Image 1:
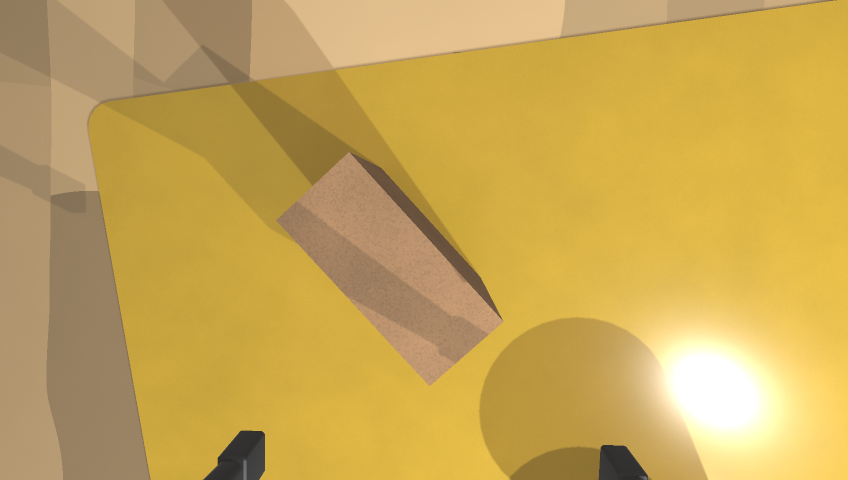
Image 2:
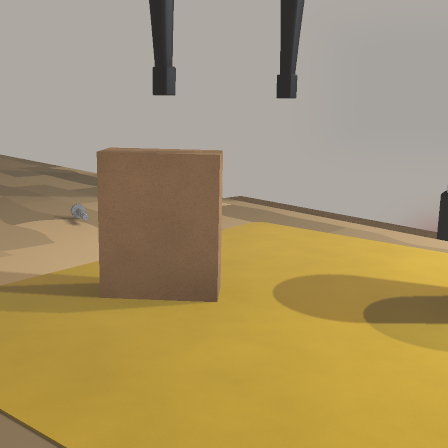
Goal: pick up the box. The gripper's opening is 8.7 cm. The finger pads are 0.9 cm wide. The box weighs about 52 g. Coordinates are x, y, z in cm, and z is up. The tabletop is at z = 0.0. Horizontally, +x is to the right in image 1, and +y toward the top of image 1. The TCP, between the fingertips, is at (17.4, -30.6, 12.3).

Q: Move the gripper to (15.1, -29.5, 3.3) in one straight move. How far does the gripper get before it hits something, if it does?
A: All the way
